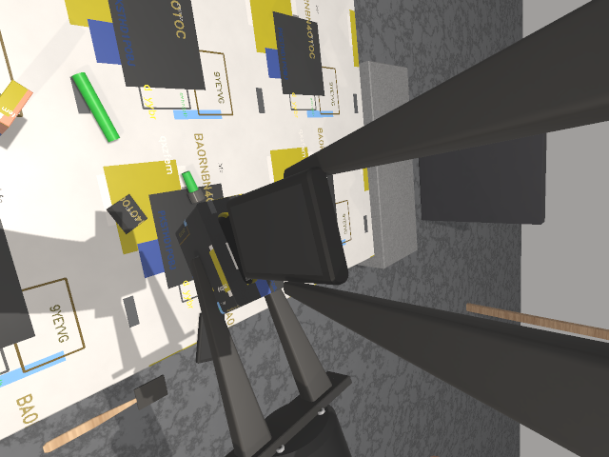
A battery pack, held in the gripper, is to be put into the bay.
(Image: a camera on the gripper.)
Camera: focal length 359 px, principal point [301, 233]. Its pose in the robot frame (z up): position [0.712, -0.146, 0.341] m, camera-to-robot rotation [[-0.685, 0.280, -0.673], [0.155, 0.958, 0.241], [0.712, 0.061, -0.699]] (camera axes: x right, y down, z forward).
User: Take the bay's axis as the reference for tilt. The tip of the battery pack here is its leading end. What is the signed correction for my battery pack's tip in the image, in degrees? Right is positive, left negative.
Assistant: 3°

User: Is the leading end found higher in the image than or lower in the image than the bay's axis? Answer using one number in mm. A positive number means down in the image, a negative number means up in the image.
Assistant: 1

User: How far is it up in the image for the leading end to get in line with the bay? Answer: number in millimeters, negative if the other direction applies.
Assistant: 1

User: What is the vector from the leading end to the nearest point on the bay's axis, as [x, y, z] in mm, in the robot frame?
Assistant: [-4.1, 1.1, 0.8]

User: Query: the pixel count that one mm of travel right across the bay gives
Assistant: 1.7

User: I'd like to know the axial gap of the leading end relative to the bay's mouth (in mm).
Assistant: 15

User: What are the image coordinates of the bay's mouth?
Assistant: [237, 247]

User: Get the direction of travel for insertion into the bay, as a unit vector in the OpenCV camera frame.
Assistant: [-0.54, 0.34, 0.77]

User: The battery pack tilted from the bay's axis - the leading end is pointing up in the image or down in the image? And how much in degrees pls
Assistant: 16 degrees up

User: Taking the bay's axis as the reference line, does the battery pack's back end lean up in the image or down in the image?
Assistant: Down

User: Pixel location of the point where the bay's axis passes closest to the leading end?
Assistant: [249, 238]

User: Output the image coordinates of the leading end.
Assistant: [241, 238]

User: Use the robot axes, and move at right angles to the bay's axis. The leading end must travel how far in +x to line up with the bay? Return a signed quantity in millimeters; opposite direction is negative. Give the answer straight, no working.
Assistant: -4

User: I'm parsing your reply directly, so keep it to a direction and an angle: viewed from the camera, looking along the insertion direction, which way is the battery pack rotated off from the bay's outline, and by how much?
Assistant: clockwise 2°

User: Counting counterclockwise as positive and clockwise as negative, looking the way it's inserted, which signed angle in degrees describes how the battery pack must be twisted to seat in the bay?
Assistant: 2°

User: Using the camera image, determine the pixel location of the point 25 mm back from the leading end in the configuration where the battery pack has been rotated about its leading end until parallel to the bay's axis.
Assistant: [264, 220]

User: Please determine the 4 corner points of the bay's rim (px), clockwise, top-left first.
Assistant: [215, 214], [230, 210], [260, 280], [245, 286]

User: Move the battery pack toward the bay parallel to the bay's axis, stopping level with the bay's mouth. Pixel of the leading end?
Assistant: [230, 247]

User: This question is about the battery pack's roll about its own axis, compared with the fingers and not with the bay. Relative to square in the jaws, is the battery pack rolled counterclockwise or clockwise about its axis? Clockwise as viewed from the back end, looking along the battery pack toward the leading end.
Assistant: Counterclockwise

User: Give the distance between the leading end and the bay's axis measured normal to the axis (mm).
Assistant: 4
